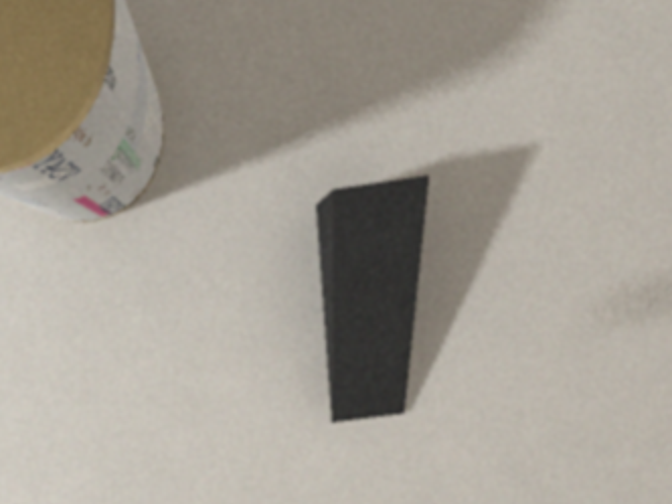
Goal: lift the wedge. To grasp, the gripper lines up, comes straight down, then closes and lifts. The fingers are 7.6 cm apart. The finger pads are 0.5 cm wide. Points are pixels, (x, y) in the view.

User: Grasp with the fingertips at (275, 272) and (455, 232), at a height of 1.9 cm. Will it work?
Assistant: Yes.
